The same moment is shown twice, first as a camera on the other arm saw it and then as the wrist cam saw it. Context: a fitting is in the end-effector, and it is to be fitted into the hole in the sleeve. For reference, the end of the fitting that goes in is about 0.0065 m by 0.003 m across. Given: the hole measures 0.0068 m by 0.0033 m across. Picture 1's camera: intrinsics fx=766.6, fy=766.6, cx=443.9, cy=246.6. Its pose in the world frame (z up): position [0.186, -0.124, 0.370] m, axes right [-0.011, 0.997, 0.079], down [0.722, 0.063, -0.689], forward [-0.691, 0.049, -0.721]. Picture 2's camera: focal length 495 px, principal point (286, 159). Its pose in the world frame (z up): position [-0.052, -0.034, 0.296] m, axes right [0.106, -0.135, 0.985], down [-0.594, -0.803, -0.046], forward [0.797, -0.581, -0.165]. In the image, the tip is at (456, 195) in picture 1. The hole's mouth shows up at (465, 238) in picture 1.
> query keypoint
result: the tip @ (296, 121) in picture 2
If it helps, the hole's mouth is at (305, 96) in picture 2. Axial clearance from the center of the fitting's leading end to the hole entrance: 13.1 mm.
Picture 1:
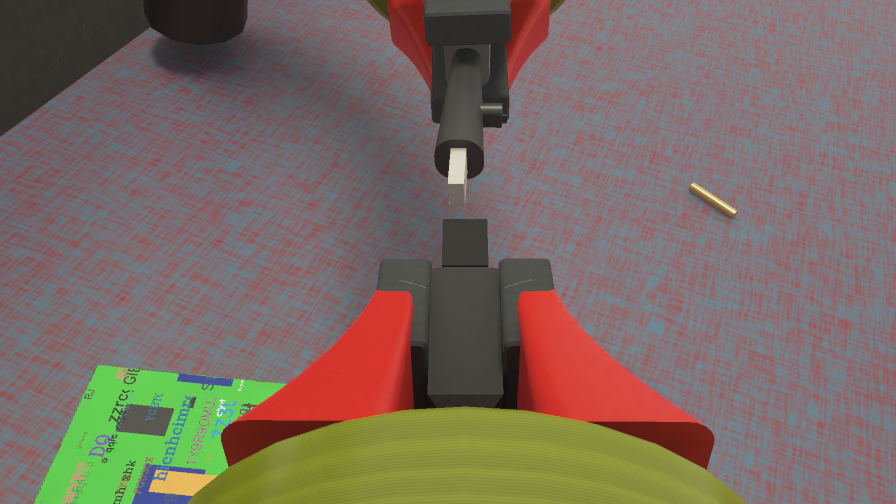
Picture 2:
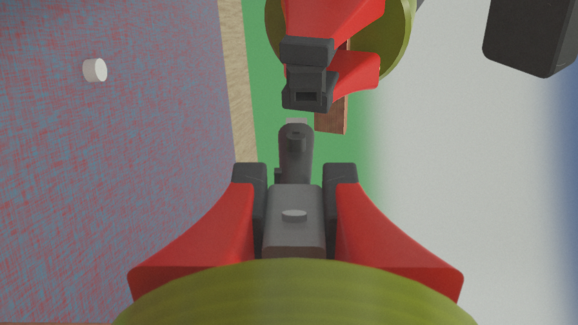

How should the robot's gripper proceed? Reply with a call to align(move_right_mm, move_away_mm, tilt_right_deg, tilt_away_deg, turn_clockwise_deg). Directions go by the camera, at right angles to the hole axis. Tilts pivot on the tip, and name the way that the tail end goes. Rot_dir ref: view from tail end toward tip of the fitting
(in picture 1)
align(1.6, -2.7, -3, 1, -2)
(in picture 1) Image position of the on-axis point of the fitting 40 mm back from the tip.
(466, 61)
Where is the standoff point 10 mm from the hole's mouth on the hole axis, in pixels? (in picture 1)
(464, 197)
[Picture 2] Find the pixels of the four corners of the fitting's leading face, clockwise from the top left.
(286, 117), (306, 117), (306, 125), (286, 125)
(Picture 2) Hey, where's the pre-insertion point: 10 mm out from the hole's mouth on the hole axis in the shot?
(305, 112)
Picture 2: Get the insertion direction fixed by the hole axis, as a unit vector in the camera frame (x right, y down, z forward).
[0.05, -0.59, 0.81]
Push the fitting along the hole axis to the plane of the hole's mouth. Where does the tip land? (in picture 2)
(297, 101)
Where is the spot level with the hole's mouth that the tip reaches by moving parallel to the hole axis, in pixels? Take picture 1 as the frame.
(456, 248)
